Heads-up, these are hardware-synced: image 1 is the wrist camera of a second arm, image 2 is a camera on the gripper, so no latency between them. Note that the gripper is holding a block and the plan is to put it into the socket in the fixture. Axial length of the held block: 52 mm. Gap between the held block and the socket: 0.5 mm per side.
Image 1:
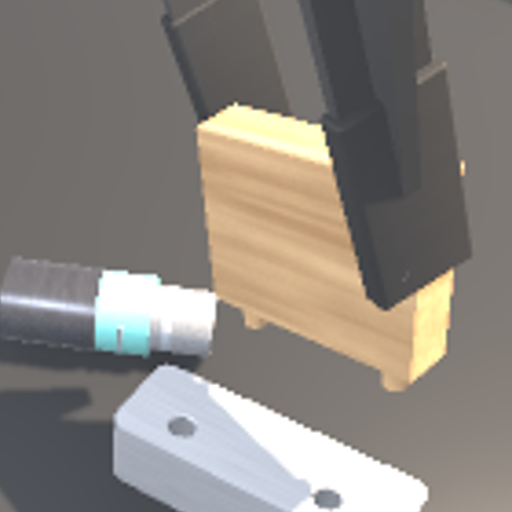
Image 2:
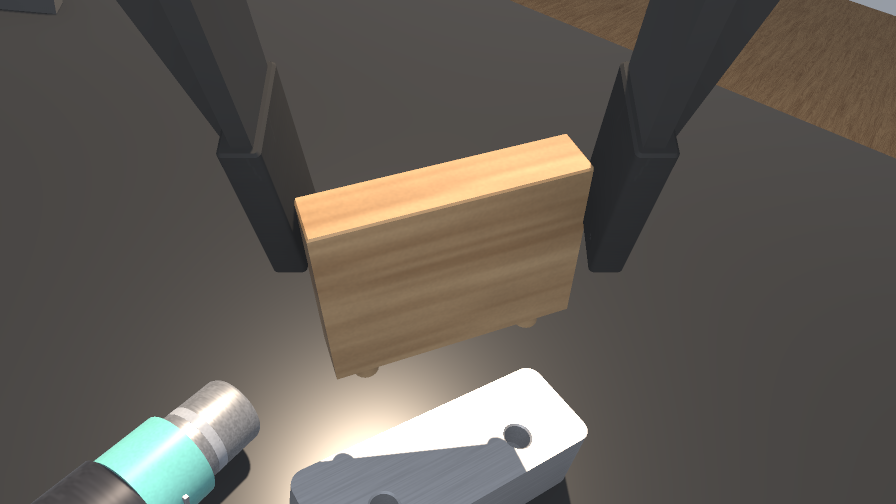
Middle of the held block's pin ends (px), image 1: (322,352)
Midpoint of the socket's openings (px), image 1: (252,461)
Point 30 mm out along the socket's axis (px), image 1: (271,376)
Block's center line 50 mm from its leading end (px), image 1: (319,151)
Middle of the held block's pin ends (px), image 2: (447,343)
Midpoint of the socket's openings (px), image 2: (455,469)
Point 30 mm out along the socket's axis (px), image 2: (481,393)
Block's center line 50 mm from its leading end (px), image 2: (447,189)
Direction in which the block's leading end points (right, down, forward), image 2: [0.00, 0.69, 0.73]
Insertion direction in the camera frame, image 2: [-0.19, 0.76, 0.62]
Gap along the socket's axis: 25.4 mm
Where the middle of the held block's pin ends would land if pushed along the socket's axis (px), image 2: (430,407)
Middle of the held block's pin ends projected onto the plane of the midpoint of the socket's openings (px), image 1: (302,423)
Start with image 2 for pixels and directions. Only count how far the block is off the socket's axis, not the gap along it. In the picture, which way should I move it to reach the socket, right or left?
right
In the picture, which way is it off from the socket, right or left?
left
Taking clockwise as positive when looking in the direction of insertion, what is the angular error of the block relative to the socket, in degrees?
14°
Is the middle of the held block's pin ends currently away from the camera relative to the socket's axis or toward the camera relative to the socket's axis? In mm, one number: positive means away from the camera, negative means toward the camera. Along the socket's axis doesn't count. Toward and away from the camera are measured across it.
15.8
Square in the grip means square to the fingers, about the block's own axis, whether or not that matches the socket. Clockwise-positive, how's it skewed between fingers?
-21°
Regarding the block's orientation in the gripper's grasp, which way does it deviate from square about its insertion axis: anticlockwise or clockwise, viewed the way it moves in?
Anticlockwise
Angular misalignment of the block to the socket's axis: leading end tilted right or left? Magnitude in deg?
Right, 8 degrees
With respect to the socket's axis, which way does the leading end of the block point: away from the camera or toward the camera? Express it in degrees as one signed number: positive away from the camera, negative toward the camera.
10
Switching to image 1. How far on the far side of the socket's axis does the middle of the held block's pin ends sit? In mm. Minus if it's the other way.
16.5
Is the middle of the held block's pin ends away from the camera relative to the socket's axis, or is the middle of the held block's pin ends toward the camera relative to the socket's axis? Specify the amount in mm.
Away, 16.5 mm
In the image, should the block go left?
Yes
